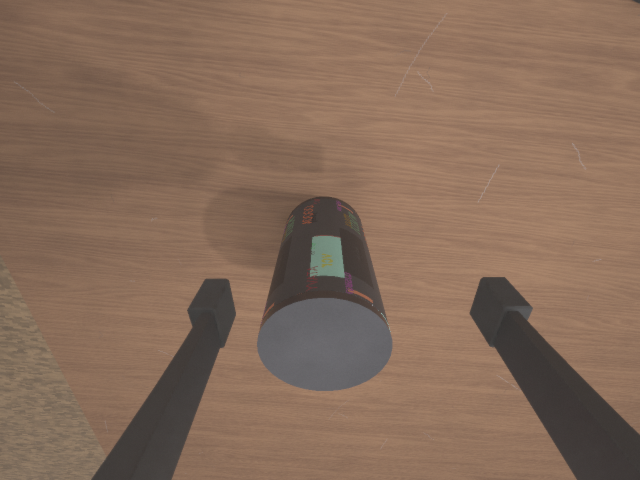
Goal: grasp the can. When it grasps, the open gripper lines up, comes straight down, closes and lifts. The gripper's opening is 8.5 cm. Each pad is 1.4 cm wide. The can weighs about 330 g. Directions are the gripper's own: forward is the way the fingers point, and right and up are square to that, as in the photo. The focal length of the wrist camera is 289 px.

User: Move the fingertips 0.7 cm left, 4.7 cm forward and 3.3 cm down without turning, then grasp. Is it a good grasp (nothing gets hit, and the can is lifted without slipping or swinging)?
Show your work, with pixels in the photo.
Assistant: Open fingertips: [252, 286] and [406, 286]
Their height above the table: 9.2 cm
Way in: clear.
The fingers overlap it by 3.0 cm from their tips.
Width at the pads: 6.3 cm
Once gripped, the pads press on it about 15° from head-on.
Weight: about 330 g
Center of mass: [324, 275], 1.6 cm horizontally from the middle of where it's gripped
The pads can hold that.
Answer: Yes.
